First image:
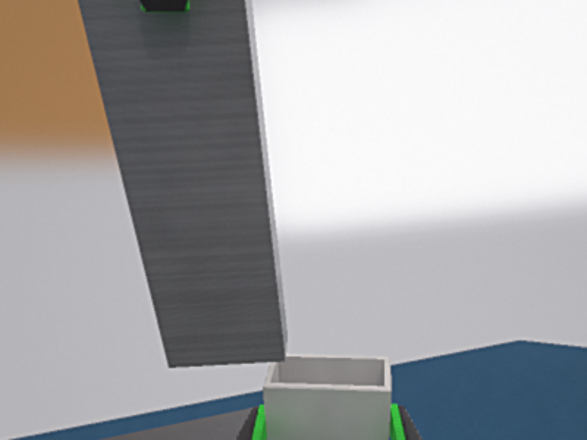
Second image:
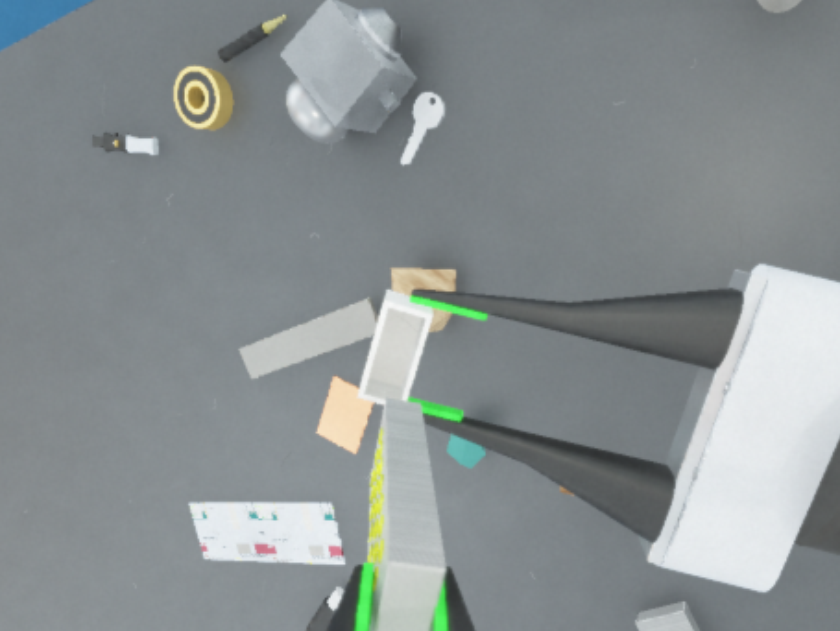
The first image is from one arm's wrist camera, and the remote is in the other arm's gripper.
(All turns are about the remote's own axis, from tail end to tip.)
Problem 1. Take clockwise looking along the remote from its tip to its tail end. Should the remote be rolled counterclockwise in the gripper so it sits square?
no

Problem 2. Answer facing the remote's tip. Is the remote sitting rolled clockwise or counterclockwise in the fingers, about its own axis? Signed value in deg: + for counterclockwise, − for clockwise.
9

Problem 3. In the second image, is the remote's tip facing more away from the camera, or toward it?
away
